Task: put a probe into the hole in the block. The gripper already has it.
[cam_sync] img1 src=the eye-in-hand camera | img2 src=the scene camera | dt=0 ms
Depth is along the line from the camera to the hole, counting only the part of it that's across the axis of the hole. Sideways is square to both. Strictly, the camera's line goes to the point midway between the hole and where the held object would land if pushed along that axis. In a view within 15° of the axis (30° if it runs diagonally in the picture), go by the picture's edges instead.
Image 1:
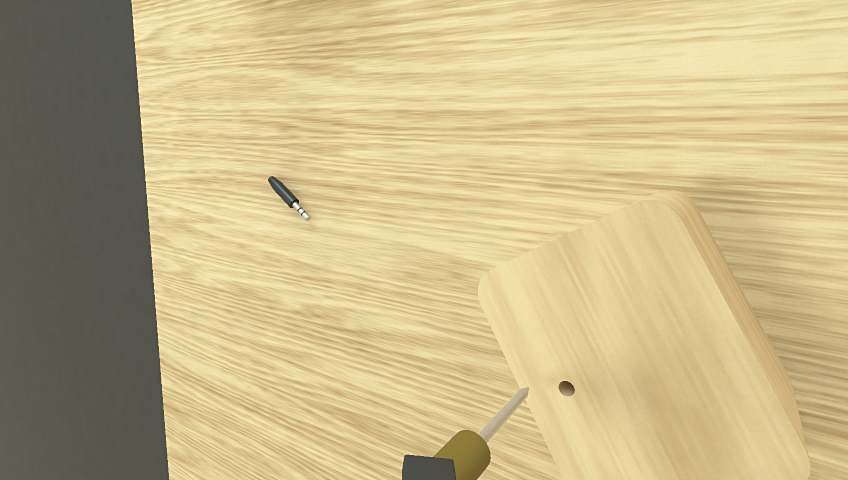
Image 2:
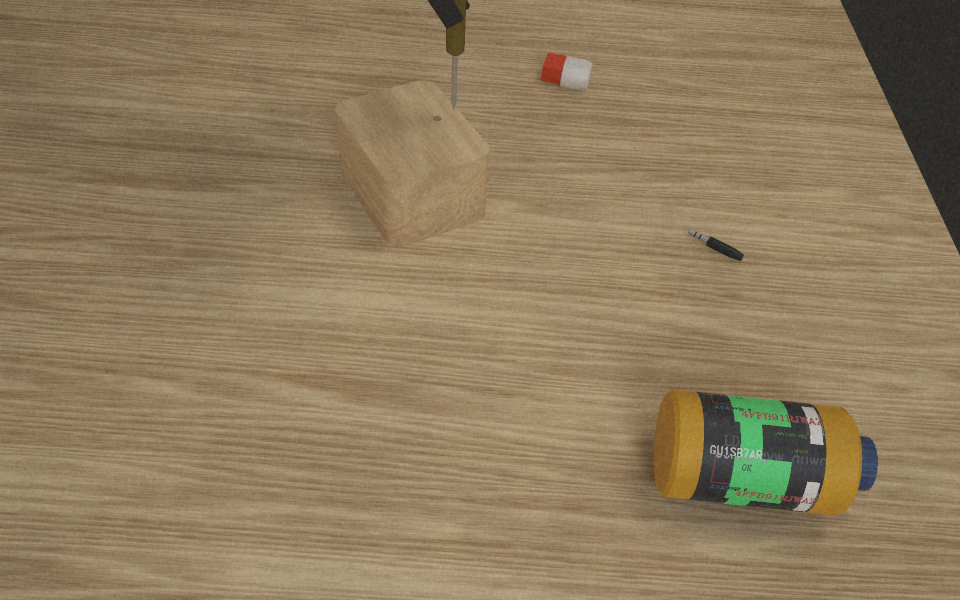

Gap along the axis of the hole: 8.2 mm
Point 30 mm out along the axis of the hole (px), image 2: (437, 76)
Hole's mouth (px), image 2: (437, 118)
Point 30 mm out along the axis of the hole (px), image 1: (534, 431)
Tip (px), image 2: (453, 109)
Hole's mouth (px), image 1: (566, 388)
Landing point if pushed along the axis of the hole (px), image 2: (453, 120)
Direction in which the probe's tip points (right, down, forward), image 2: [-0.05, 0.66, 0.75]
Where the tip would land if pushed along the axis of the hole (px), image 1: (537, 377)
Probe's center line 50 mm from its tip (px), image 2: (455, 35)

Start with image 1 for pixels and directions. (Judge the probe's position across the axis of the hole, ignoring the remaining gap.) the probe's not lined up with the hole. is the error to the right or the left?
to the left
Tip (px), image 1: (528, 387)
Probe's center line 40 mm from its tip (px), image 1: (472, 448)
